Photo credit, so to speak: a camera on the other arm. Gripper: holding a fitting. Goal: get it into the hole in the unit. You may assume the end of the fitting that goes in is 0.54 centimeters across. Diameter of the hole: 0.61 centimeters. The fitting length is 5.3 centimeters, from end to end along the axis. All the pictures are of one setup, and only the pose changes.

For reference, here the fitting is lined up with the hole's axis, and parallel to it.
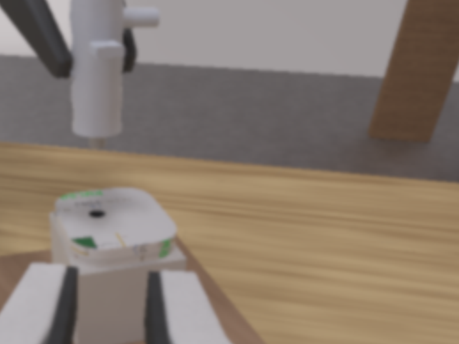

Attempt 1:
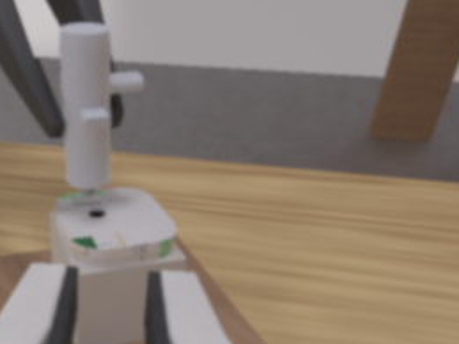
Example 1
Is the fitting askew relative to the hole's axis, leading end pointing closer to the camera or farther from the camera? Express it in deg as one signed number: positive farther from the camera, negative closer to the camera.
4

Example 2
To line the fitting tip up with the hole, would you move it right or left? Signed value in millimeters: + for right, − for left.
2.9

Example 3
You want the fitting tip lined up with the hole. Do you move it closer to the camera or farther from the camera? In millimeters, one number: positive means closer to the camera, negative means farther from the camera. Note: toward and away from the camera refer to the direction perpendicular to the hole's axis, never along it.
6.4
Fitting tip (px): (88, 192)
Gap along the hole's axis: 5.3 mm

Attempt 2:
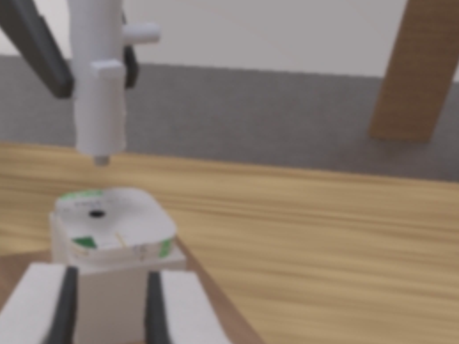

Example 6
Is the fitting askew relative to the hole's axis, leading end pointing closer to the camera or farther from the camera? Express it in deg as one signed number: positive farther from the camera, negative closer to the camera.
1

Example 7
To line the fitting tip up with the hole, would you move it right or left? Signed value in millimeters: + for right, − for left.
-1.6

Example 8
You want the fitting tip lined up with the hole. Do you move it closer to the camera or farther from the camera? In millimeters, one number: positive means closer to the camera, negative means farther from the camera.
-4.0
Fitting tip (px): (101, 163)
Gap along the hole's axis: 19.9 mm

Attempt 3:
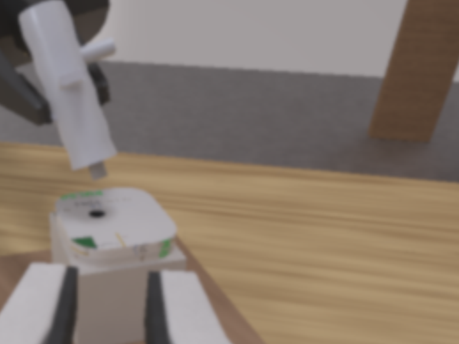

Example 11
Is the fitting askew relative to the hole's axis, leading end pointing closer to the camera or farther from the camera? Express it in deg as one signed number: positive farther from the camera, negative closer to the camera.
-19

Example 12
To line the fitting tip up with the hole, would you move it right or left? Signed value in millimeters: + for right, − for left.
-1.1

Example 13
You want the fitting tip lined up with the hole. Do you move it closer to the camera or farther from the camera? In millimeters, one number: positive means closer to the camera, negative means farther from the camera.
-2.2
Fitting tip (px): (100, 177)
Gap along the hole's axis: 14.2 mm

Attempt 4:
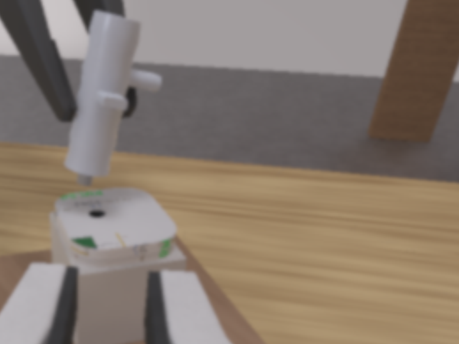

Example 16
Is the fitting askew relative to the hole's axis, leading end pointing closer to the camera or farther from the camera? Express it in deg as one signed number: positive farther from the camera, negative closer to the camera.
-5

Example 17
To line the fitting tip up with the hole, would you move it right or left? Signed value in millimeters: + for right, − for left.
4.5

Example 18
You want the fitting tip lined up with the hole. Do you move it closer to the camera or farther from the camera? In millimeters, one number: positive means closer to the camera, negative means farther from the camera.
5.8
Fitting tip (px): (83, 183)
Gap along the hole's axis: 8.9 mm

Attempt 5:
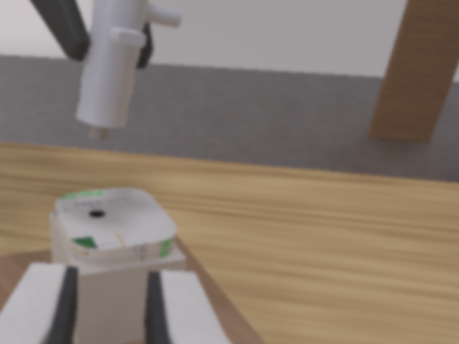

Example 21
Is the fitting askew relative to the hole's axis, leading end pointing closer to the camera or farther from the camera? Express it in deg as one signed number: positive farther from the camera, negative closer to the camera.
-4

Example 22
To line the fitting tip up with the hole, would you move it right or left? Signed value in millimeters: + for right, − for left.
-0.4

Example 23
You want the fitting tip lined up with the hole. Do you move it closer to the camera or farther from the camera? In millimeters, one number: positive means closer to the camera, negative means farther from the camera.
-2.5
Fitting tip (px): (98, 137)
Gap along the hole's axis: 27.7 mm

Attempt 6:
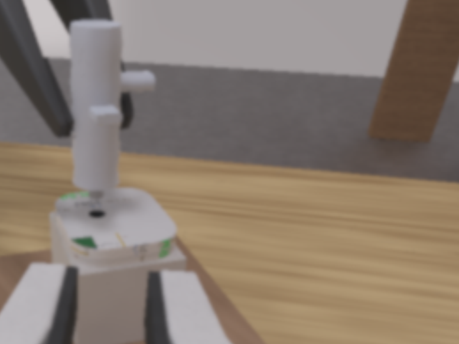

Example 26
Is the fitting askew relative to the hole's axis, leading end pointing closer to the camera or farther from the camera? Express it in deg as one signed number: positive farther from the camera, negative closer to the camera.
0

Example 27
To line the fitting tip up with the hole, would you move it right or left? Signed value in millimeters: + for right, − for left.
0.3

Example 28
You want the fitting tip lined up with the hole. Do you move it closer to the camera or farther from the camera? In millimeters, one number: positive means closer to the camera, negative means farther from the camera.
0.1
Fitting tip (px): (96, 196)
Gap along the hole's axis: 6.7 mm

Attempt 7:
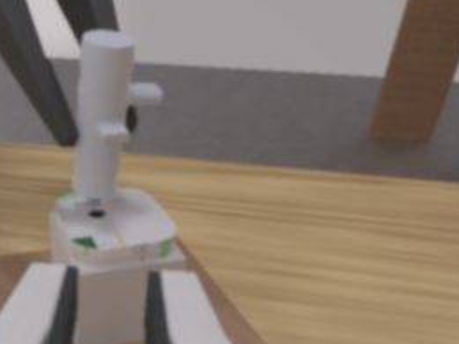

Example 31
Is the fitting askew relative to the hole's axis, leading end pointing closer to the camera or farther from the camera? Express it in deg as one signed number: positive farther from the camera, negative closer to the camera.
8

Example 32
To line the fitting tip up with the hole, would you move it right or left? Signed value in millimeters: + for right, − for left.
1.1

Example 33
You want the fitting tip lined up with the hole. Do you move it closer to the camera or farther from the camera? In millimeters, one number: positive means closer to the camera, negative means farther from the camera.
2.0
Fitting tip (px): (93, 199)
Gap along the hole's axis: 4.5 mm
